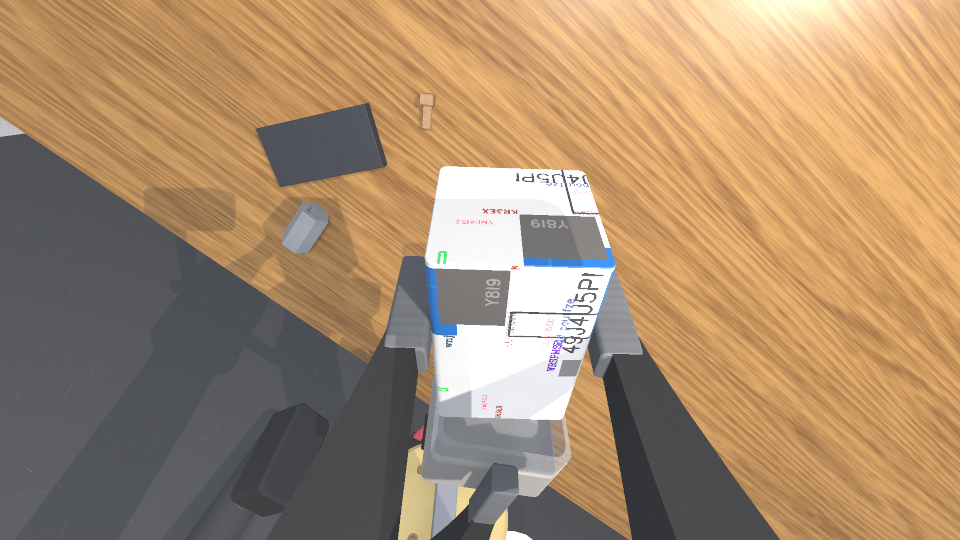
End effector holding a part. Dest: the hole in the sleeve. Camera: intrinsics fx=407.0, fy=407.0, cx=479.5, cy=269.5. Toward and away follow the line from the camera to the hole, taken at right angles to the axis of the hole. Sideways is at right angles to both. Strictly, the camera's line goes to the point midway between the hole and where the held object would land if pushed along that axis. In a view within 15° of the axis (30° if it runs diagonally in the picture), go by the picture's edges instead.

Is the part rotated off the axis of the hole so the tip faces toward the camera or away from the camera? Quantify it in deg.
away, 10 deg

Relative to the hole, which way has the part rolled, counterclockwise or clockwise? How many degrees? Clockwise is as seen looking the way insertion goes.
counterclockwise, 1 deg

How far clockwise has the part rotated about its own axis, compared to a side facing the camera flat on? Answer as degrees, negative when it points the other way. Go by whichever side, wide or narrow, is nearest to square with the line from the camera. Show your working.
Across its tip, its midline runs from (442, 362) to (556, 366)
Square to the camera, that would run from (443, 357) to (557, 371)
So it's rolled about 6° counterclockwise
Final answer: -6

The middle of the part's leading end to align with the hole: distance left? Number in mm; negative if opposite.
-5.8

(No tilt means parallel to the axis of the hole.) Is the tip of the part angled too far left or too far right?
Too far right

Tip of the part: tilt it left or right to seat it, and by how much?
Left by 11°

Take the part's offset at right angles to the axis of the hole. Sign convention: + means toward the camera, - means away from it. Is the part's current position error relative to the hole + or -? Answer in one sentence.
The error is +.
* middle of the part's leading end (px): (499, 364)
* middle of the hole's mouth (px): (504, 391)
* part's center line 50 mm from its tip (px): (512, 246)
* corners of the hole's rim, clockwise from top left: (451, 335), (552, 356), (567, 459), (441, 438)
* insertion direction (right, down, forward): [-0.27, 0.74, 0.61]
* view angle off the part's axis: 34 deg
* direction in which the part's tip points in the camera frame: [-0.03, 0.73, 0.68]
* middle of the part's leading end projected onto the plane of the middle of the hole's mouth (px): (482, 399)
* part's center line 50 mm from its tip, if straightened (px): (560, 245)
